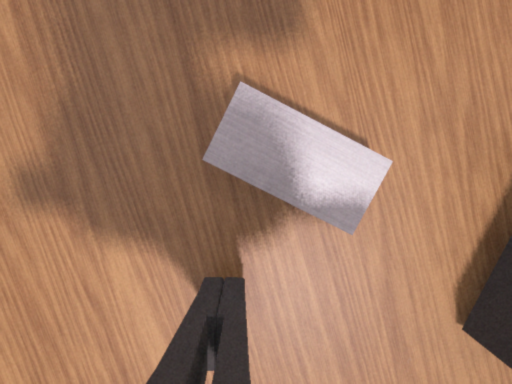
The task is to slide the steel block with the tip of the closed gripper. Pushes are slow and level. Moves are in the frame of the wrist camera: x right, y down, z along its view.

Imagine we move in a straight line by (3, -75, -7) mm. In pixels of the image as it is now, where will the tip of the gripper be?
(229, 100)

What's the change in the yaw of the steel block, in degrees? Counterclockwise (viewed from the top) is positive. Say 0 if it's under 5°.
-43

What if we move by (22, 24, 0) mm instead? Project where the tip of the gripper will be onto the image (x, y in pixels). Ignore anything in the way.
(280, 361)
